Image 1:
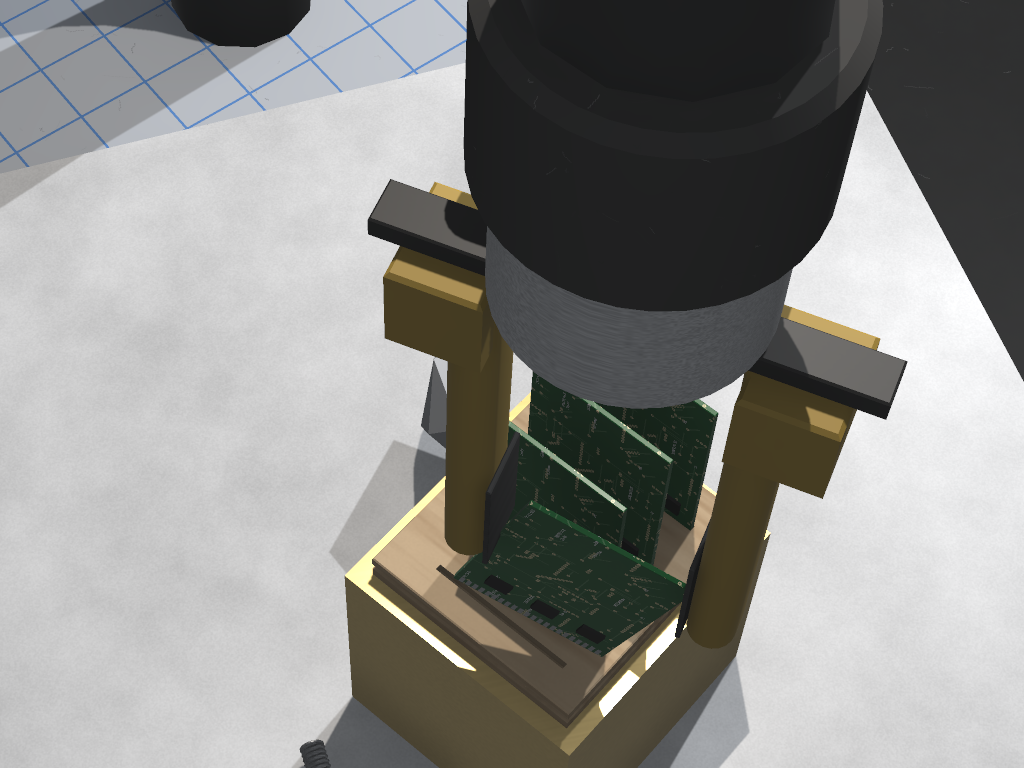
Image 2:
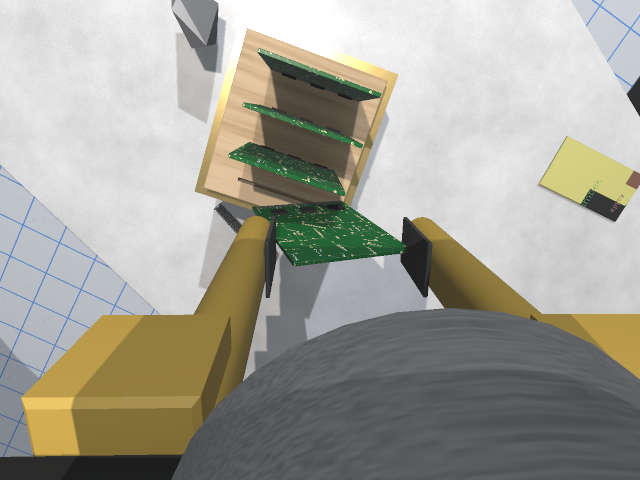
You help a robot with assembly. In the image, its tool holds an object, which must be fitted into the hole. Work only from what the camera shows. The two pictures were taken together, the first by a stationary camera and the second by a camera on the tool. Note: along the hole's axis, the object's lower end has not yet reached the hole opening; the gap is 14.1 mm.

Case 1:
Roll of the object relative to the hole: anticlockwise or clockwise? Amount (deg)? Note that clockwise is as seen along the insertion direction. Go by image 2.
Anticlockwise, 18 deg

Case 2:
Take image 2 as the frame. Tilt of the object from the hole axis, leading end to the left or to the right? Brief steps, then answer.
Leading end at (298, 204)
50 mm back along its center line: (335, 239)
If it were straight, that would be at (296, 231)
The difference has a component of 39.5 px to the right
At about 2.55 px/mm, that's 39.5 / 2.55 = 15.5 mm
Its tail end leans asin(15.5 / 50) = 18° that way, so its leading end points to the left
Answer: Left

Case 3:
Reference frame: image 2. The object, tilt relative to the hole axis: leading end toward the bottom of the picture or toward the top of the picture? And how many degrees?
Up, 5 deg

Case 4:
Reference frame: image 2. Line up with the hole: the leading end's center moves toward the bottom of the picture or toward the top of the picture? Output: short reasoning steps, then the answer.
Leading end at (298, 204), hole at (280, 193)
Gap along the axis ≈ 14.1 mm
Pushed straight in, it lands at (298, 199)
Its miss has a component of 6.6 px toward the bottom of the picture
Scale that way ≈ 1.88 px/mm
Offset = 6.6 / 1.88 = 3.5 mm
Answer: Up

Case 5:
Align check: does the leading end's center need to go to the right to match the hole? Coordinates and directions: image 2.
No

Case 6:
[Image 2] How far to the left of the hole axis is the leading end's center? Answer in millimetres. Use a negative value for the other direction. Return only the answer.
-9.1
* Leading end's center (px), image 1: (528, 615)
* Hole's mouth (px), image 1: (500, 615)
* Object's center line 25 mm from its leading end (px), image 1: (557, 592)
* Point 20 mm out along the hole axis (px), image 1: (502, 583)
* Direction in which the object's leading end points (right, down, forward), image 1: [-0.29, 0.33, 0.90]
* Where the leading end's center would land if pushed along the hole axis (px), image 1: (526, 637)
